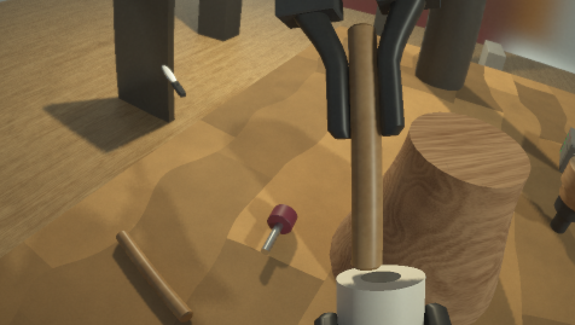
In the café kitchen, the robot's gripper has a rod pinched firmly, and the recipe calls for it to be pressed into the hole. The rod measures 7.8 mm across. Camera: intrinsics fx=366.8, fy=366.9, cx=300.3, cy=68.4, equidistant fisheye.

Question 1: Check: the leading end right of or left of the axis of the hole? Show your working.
Leading end at [366, 267], hole at [380, 276]
Gap along the axis ≈ 2.3 mm
Pushed straight in, it lands at [366, 275]
Its miss has a component of 14.3 px left
Scale that way ≈ 4.03 px/mm
Offset = 14.3 / 4.03 = 3.5 mm
Answer: left
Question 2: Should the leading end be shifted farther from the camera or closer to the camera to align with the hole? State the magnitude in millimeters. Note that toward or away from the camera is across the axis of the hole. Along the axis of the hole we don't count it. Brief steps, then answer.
Leading end at [366, 267], hole at [380, 276]
Gap along the axis ≈ 2.3 mm
Pushed straight in, it lands at [366, 275]
Its miss has a component of 1.2 px farther from the camera
Scale that way ≈ 1.15 px/mm
Offset = 1.2 / 1.15 = 1.0 mm
Answer: closer, 1.0 mm
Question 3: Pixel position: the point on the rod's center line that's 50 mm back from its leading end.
[364, 72]
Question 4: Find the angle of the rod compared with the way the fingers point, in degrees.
1 degree
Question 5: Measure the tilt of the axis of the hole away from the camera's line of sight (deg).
73 degrees
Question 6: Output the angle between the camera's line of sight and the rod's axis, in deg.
74 degrees
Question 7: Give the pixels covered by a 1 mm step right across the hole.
4.1
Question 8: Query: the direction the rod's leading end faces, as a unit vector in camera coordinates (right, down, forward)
[0.00, 0.97, -0.26]
